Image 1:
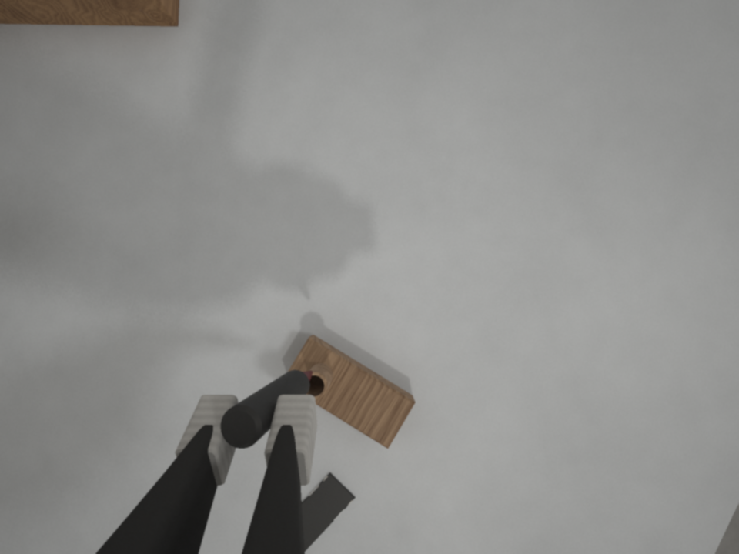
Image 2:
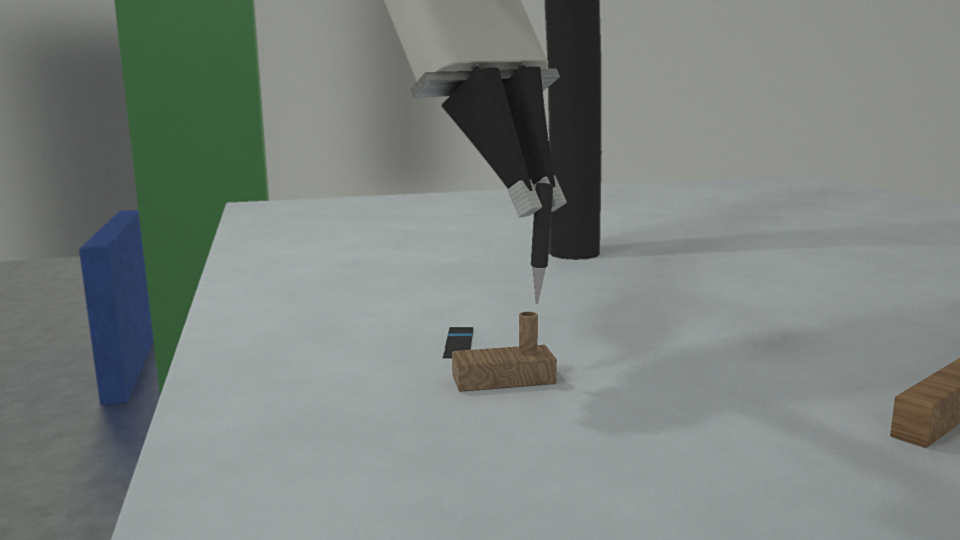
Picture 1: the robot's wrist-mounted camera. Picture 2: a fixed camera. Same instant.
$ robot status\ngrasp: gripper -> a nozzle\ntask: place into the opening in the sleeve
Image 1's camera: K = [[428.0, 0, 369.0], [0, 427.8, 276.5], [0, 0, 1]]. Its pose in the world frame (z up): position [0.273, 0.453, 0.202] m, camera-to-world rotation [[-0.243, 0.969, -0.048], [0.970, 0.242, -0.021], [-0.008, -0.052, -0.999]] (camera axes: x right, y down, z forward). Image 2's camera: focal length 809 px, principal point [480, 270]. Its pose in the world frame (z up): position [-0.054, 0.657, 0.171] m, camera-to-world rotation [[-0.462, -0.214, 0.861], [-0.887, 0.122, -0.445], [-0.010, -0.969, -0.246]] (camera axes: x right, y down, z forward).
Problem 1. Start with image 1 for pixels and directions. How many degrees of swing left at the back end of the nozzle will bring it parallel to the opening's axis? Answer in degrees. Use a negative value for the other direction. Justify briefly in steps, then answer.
Leading end at [311, 372]
50 mm back along its center line: [262, 409]
If it were straight, that would be at [281, 407]
The difference has a component of 18.8 px left
At about 4.04 px/mm, that's 18.8 / 4.04 = 4.7 mm
Its back end leans asin(4.7 / 50) = 5° that way, so its leading end points right
=> -5
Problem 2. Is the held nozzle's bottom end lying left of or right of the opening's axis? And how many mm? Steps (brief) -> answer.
Leading end at [311, 372], opening at [313, 385]
Gap along the axis ≈ 7.5 mm
Pushed straight in, it lands at [313, 369]
Its miss has a component of 0.2 px left
Scale that way ≈ 2.63 px/mm
Offset = 0.2 / 2.63 = 0.1 mm
=> 0.1 mm left
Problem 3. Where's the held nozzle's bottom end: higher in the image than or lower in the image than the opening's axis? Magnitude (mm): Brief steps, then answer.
Leading end at [311, 372], opening at [313, 385]
Gap along the axis ≈ 7.5 mm
Pushed straight in, it lands at [313, 369]
Its miss has a component of 16.8 px up in the image
Scale that way ≈ 2.66 px/mm
Offset = 16.8 / 2.66 = 6.3 mm
=> 6.3 mm higher
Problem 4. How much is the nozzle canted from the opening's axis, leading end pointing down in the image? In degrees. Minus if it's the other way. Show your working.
Leading end at [311, 372]
50 mm back along its center line: [262, 409]
If it were straight, that would be at [281, 407]
The difference has a component of 3.0 px down in the image
At about 4.11 px/mm, that's 3.0 / 4.11 = 0.7 mm
Its back end leans asin(0.7 / 50) = 1° that way, so its leading end points up in the image
=> -1
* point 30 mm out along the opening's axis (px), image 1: [300, 405]
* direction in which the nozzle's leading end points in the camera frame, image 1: [0.10, 0.04, 0.99]
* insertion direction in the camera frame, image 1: [0.01, 0.05, 1.00]
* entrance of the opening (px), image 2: [528, 314]
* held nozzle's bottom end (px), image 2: [536, 303]
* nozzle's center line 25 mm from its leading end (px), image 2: [539, 257]
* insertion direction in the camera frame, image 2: [0.01, 0.97, 0.25]
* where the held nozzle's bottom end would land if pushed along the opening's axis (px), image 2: [536, 316]
